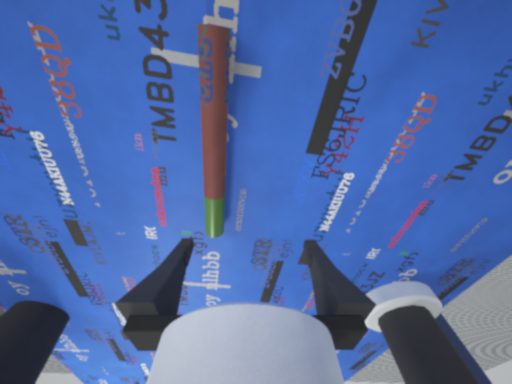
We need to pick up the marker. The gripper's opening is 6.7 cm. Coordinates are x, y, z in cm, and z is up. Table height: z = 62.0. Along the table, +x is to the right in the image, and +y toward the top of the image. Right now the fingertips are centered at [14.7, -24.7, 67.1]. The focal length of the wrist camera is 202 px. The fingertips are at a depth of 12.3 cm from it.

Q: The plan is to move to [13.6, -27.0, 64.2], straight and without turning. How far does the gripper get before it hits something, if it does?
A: All the way

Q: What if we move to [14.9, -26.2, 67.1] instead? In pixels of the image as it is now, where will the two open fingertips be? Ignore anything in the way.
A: [201, 257] and [304, 258]

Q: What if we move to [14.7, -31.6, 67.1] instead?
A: [208, 301] and [292, 301]

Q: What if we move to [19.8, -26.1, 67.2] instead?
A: [277, 256] and [379, 258]

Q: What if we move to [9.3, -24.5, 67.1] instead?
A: [103, 239] and [215, 241]
